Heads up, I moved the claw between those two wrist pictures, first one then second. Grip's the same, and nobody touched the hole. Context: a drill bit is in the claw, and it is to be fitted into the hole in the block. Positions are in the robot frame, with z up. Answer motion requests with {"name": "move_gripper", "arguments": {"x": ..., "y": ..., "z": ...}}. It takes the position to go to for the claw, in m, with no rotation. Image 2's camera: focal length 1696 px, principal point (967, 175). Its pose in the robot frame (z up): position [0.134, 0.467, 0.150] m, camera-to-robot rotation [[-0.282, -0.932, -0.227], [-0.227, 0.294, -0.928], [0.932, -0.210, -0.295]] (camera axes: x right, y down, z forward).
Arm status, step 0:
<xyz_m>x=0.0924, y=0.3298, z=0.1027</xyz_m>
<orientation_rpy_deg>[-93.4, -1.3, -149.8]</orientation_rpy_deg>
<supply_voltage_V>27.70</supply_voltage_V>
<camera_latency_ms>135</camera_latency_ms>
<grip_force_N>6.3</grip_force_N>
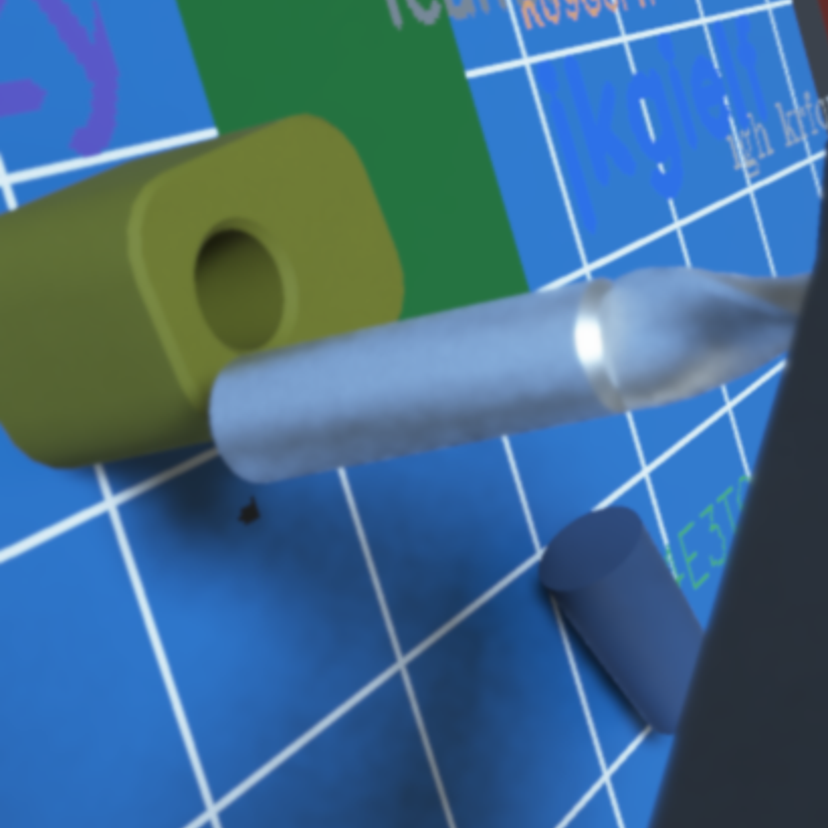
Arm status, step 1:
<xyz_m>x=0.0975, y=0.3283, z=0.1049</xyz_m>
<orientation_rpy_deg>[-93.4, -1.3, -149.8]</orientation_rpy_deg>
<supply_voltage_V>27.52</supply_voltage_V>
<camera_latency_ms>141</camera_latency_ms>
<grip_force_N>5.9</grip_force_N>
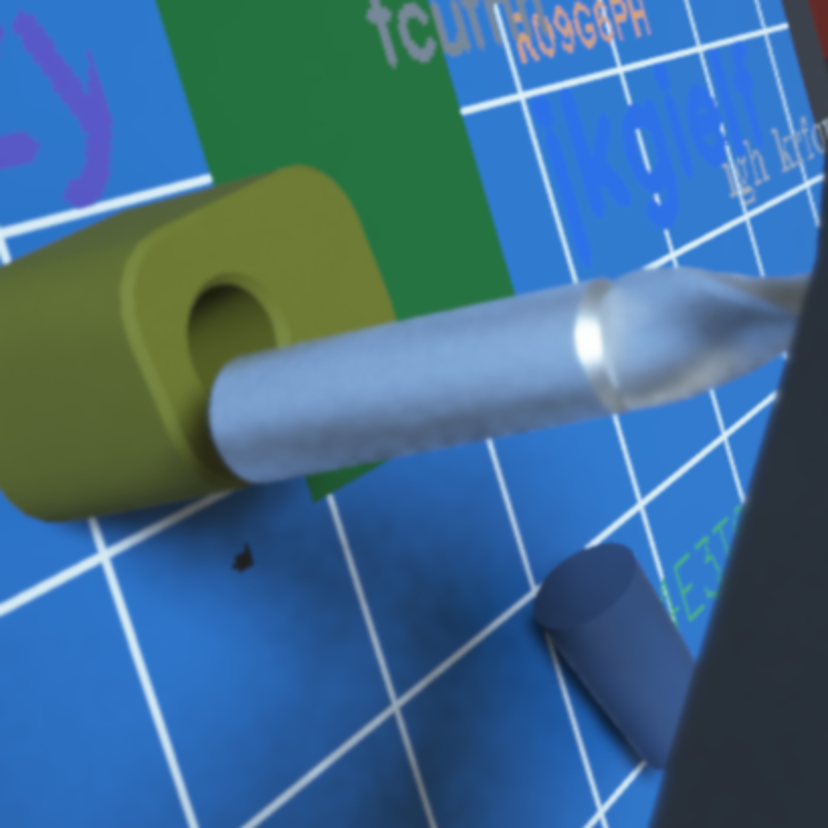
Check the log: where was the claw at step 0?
x=0.0924, y=0.3298, z=0.1027
